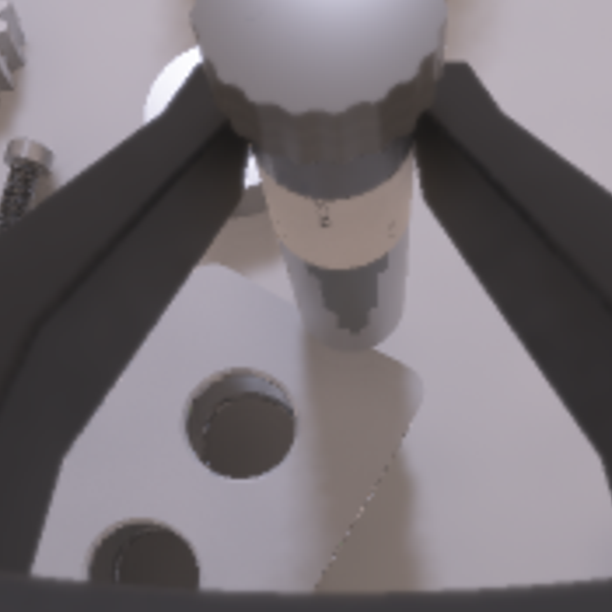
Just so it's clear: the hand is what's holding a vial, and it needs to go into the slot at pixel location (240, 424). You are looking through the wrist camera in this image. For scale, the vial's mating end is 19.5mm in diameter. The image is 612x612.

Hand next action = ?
Swing the vial's back end 2.8 degrees right, pivoting on its tip. Move the vial 2.01 cm left and 2.27 cm down in the image. Then guide it straight in.
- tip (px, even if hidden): [351, 302]
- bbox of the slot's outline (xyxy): [185, 371, 295, 478]
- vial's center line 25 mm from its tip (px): [346, 258]
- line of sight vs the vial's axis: 16.3 degrees
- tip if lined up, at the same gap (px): [238, 421]
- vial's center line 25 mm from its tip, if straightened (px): [354, 259]
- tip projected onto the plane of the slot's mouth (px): [351, 307]
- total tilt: 2.8 degrees
